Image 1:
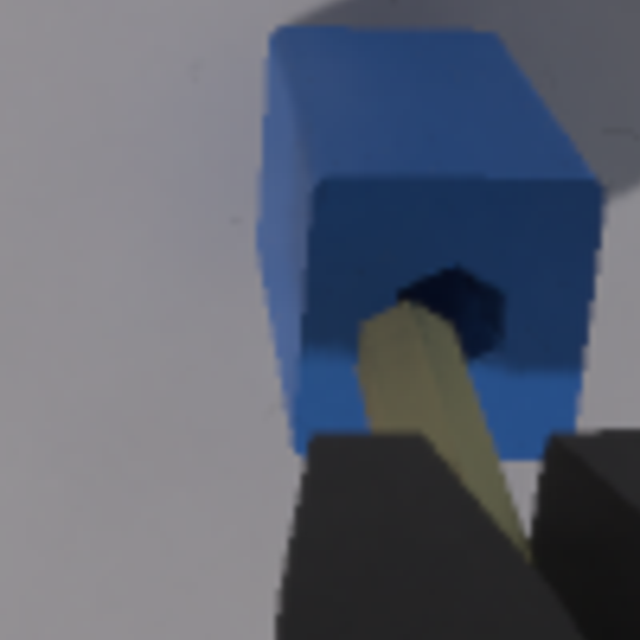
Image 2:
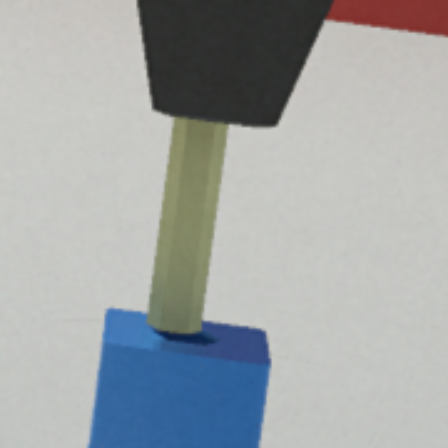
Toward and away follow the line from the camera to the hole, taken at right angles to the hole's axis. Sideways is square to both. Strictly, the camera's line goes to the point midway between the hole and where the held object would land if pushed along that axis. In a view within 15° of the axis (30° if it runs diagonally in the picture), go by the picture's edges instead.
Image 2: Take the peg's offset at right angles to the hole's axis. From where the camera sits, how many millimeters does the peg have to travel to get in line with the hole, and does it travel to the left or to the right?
2 mm, to the right
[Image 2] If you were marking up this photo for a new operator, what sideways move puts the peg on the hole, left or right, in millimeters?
Right, 2 mm
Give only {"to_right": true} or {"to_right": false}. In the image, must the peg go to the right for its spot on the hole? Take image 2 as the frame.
{"to_right": true}
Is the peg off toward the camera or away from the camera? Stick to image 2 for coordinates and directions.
away from the camera
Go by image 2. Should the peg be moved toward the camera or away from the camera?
toward the camera
